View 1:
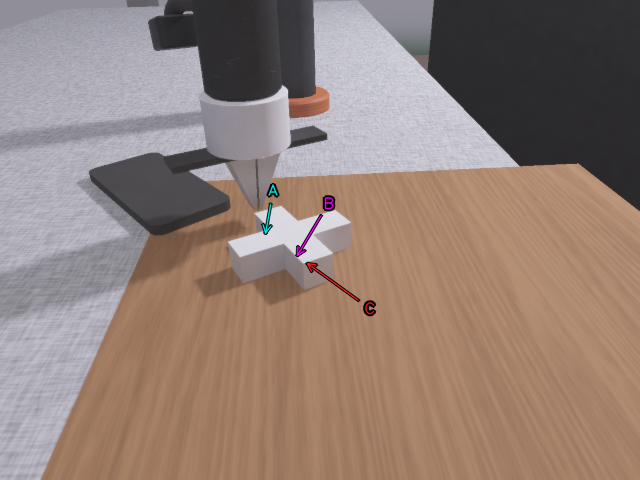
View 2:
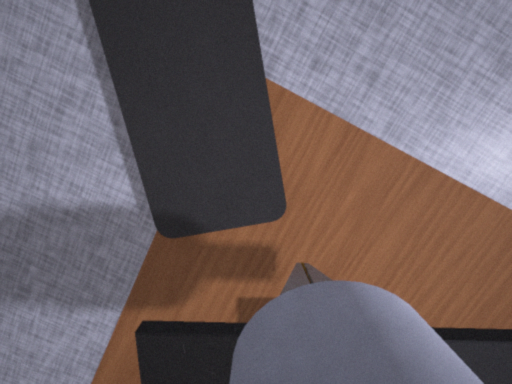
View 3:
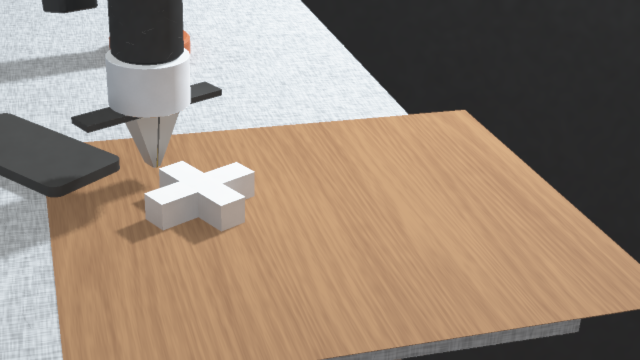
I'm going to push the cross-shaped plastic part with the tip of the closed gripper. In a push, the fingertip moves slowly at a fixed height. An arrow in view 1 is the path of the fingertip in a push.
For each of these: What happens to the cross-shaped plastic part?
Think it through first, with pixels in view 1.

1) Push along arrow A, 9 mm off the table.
Center of mass: [291, 244]
Path: [270, 204] to [265, 232]
Looking along the push, its line passes 21 mm right of the center of mass.
Pushing on the right turns it counterclockwise.
Answer: It slides, and turns counterclockwise by about 10° (seen from above).
